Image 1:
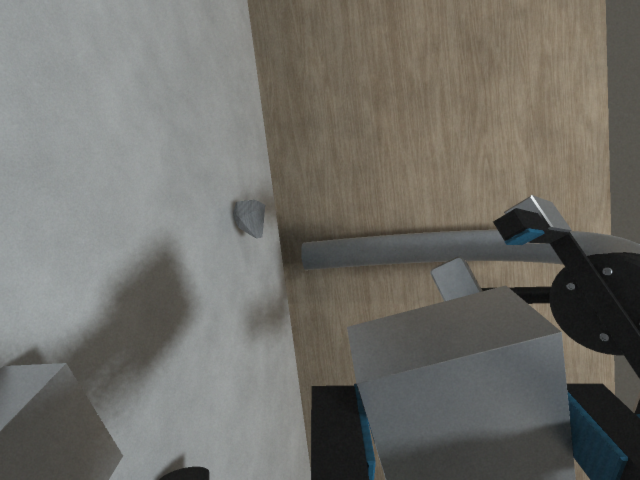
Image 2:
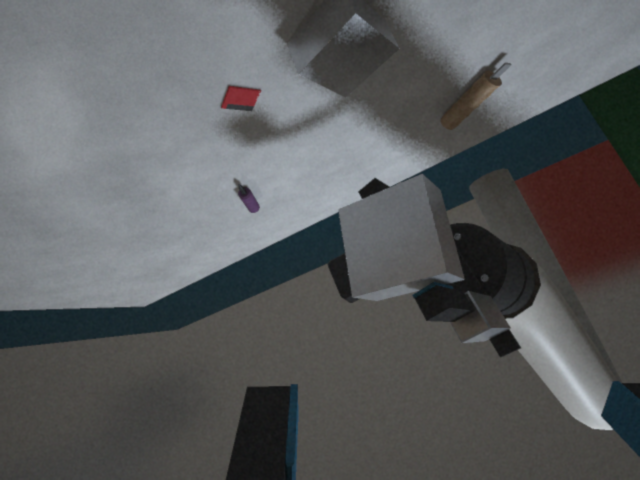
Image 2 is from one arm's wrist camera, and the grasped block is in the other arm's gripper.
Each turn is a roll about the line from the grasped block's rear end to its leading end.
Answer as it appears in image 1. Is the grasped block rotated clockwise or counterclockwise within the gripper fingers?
counterclockwise
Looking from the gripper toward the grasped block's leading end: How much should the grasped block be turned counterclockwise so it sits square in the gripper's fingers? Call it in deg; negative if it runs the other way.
-17
